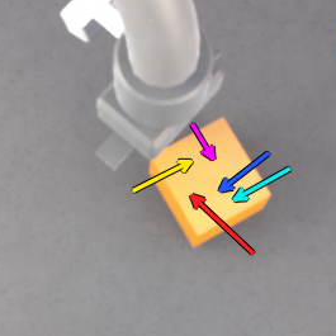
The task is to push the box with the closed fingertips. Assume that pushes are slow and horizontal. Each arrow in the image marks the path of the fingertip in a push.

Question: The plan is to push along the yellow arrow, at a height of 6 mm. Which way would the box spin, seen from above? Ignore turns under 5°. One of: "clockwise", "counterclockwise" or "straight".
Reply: clockwise
